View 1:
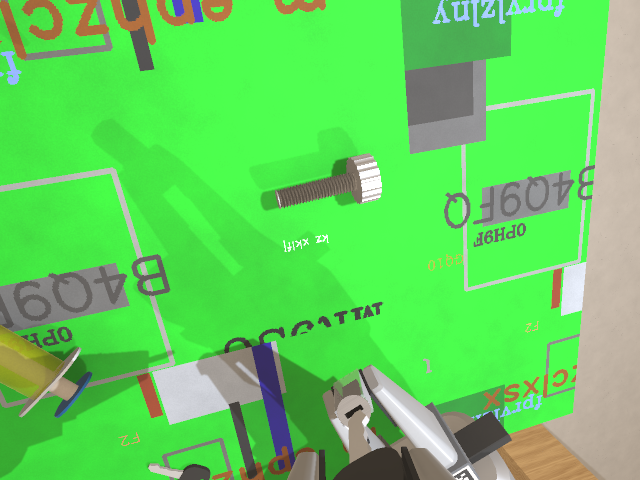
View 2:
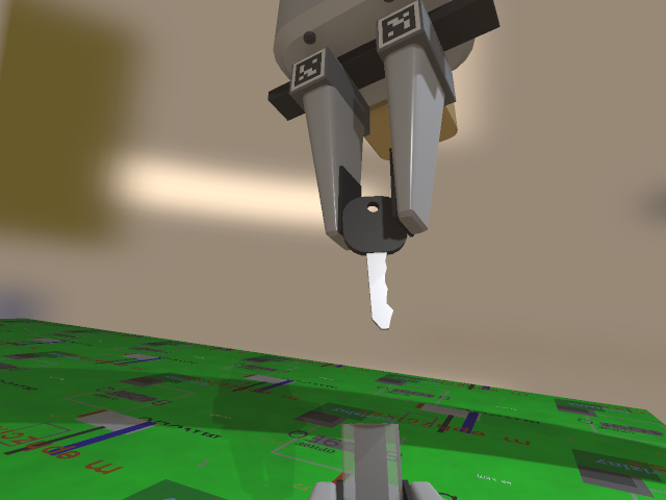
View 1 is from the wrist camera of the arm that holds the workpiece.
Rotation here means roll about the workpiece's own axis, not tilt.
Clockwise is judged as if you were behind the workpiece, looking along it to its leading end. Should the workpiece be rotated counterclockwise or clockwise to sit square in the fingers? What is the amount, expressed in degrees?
Clockwise, 31 deg
